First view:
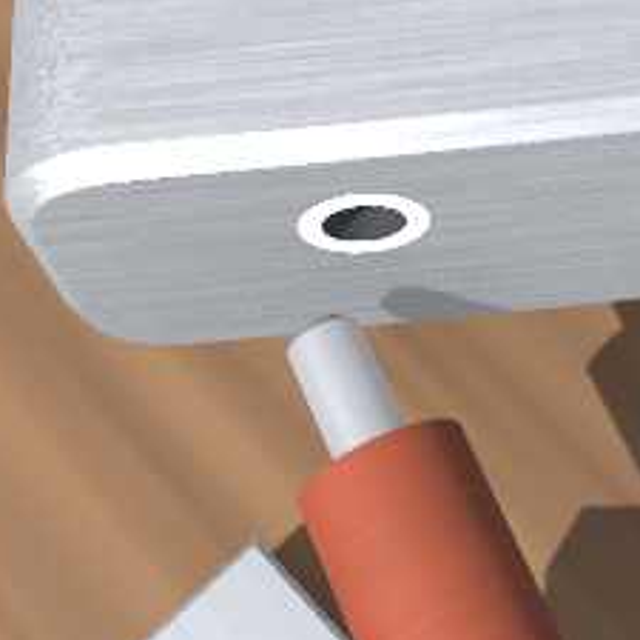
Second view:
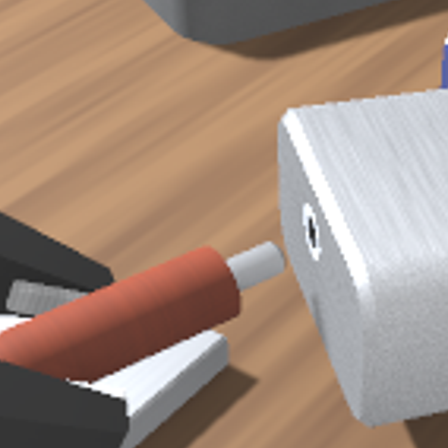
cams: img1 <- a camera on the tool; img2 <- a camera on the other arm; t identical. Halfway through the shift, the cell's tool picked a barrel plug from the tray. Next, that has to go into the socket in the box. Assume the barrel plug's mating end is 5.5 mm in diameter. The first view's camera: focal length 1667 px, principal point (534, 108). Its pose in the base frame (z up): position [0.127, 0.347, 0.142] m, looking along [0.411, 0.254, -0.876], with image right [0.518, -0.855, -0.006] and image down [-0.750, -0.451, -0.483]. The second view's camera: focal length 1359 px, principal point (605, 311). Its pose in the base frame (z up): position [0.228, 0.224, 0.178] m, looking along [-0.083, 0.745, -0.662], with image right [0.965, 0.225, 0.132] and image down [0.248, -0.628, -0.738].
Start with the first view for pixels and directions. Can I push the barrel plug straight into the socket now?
No. Tilt the barrel plug's rear end 20° left, pivoting on its tip. Shift the barrel plug 3.5 mm right and 7.6 mm towards the camera. Then slide it straight in.
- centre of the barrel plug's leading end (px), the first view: (319, 329)
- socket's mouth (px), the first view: (364, 223)
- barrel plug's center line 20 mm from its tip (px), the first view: (434, 587)
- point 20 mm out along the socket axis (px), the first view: (382, 512)
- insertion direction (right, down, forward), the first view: [-0.11, -0.87, 0.48]
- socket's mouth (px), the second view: (312, 232)
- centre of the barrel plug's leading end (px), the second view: (279, 255)
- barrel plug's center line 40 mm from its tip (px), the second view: (46, 358)
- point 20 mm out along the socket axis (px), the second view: (183, 253)
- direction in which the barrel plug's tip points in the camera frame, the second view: [0.71, -0.40, 0.58]
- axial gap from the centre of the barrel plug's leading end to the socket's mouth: 4.4 mm
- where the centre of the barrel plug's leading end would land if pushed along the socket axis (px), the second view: (305, 251)
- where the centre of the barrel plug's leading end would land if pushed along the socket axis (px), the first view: (316, 272)
